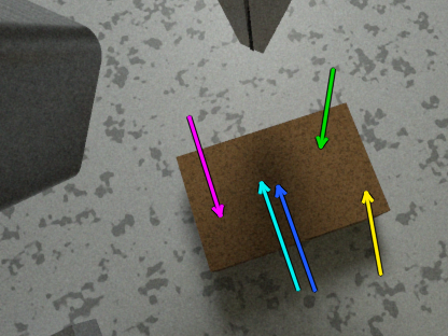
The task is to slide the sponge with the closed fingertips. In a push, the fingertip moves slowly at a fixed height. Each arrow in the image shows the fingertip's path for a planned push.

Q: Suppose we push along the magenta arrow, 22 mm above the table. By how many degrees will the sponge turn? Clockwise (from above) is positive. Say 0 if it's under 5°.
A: -33
